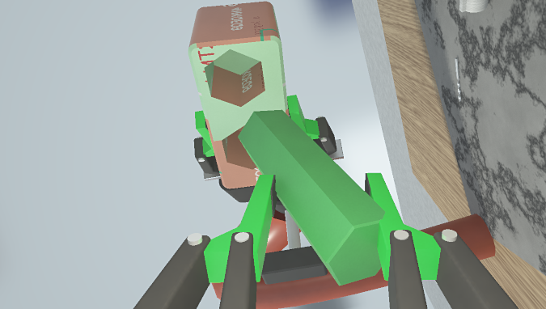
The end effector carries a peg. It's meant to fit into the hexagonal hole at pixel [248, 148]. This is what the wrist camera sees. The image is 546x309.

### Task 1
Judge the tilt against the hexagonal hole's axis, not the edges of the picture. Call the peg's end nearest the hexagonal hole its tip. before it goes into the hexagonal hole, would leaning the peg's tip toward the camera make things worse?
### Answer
no
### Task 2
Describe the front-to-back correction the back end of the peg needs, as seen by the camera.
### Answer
Leaning away from the camera
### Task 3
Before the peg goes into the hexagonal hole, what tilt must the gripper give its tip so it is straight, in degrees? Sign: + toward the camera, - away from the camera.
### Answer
+7°
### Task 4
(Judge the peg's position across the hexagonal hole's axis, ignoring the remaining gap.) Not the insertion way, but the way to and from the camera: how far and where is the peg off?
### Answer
34.6 mm too close to the camera
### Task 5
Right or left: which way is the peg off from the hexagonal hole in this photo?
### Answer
It's off to the right.
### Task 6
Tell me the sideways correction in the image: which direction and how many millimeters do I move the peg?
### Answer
Left, 10.7 mm
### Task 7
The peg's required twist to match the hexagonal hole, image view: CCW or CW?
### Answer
CW
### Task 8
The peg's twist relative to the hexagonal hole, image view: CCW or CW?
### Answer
CCW
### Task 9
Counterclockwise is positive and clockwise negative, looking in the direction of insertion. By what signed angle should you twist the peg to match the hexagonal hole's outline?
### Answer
-17°
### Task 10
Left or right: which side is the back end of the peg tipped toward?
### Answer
Right
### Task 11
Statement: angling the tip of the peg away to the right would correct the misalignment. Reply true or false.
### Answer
true
